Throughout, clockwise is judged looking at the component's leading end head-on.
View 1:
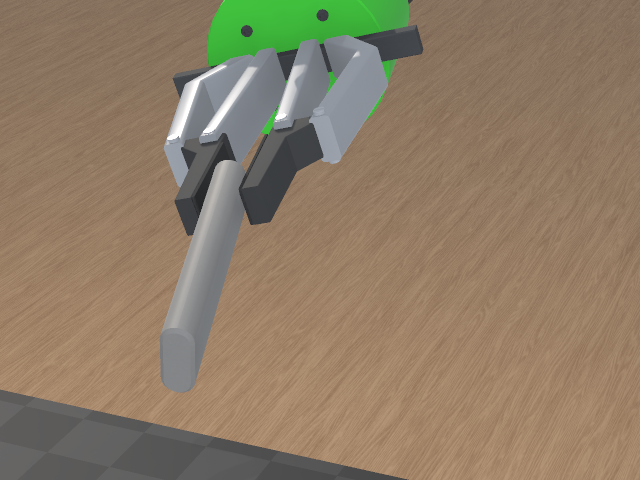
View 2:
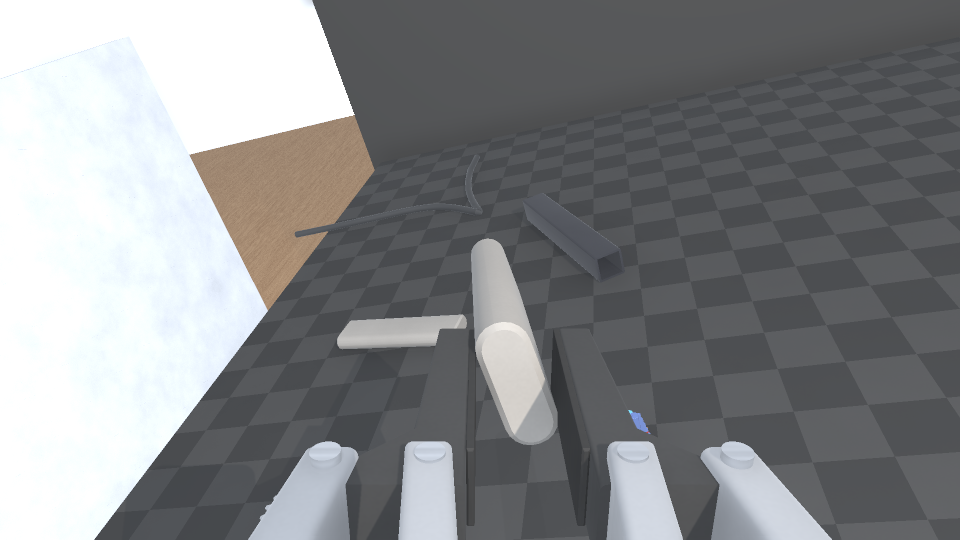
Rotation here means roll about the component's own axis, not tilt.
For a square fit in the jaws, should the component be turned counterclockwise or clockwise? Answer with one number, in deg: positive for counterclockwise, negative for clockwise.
+21
